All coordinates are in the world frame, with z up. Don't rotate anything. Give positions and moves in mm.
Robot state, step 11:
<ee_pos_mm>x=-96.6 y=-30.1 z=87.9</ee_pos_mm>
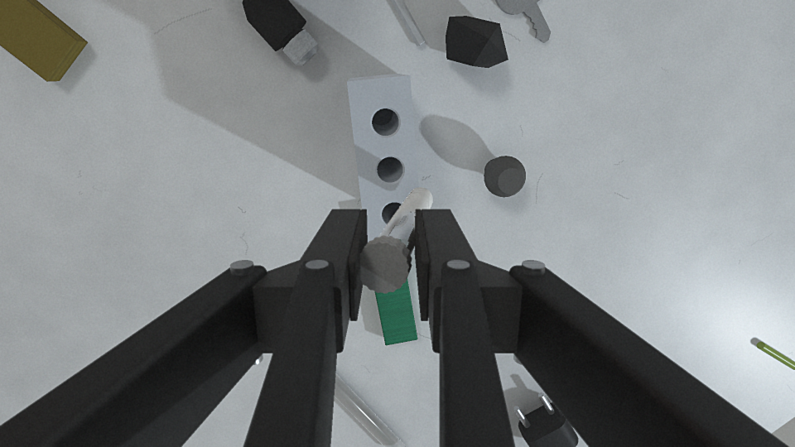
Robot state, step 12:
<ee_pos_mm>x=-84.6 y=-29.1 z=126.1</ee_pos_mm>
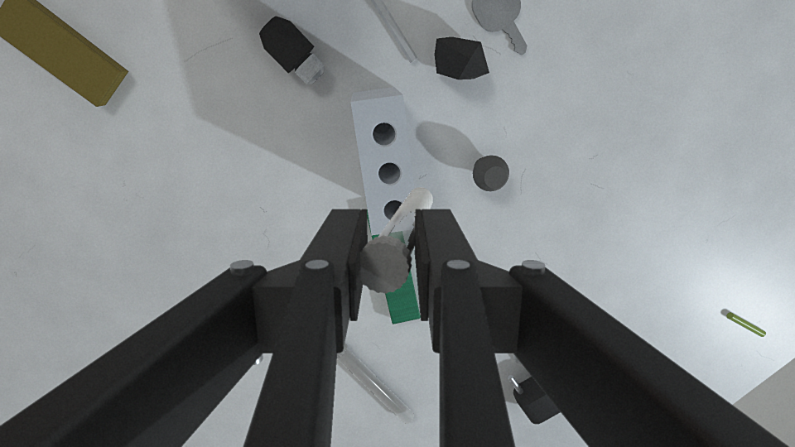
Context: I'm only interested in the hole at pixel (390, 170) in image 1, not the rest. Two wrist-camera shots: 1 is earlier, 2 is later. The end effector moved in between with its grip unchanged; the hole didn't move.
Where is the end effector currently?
x=-84.6 y=-29.1 z=126.1

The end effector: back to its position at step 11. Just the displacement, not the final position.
x=-12.0 y=-1.0 z=-38.2
